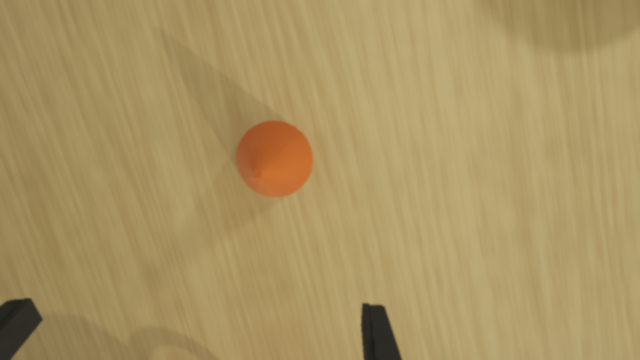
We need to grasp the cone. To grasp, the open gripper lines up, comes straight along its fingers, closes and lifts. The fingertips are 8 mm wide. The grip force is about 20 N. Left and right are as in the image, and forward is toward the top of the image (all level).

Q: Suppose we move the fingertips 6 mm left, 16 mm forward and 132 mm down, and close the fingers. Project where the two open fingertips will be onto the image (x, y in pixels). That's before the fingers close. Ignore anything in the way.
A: (194, 170) and (334, 170)

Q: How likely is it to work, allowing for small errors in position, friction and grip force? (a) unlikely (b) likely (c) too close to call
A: b

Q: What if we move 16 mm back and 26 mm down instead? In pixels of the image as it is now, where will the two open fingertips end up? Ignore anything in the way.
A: (103, 314) and (354, 318)

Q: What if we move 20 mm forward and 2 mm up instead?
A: (22, 237) and (363, 240)

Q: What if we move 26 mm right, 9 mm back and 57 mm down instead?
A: (209, 259) and (414, 261)

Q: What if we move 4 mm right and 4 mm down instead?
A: (63, 300) and (374, 305)

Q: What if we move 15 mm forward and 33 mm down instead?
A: (106, 218) and (354, 220)

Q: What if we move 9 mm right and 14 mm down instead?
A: (105, 285) and (389, 288)

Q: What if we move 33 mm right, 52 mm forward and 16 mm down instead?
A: (173, 106) and (481, 106)
